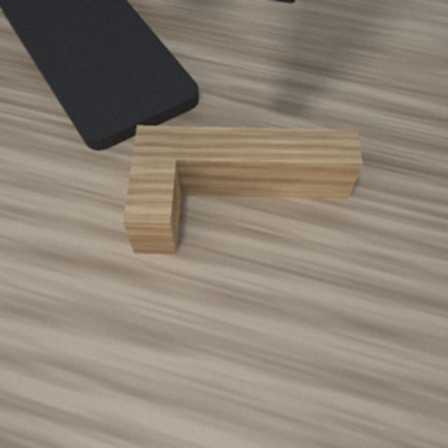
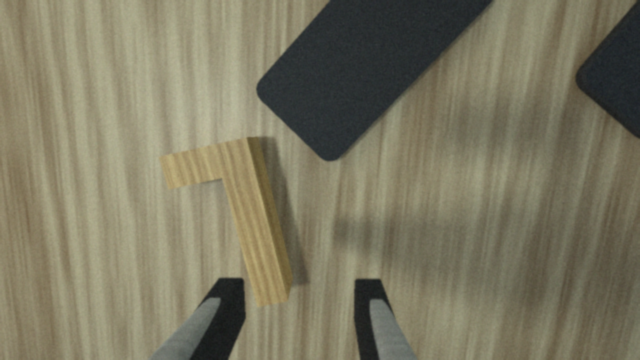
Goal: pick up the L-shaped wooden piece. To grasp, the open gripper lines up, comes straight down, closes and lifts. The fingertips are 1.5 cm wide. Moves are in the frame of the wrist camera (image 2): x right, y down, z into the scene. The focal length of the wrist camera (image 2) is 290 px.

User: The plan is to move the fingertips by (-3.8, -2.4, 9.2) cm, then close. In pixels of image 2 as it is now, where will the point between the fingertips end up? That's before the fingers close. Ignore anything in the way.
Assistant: (254, 210)

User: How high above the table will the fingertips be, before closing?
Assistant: 1.3 cm

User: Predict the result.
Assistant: It's held firmly, and lifts cleanly.

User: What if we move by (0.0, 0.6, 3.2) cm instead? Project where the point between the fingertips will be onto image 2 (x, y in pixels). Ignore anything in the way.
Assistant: (304, 284)

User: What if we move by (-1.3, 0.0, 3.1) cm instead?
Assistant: (277, 273)

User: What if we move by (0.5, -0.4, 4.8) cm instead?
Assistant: (315, 256)

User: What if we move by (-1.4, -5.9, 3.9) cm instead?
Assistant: (278, 155)
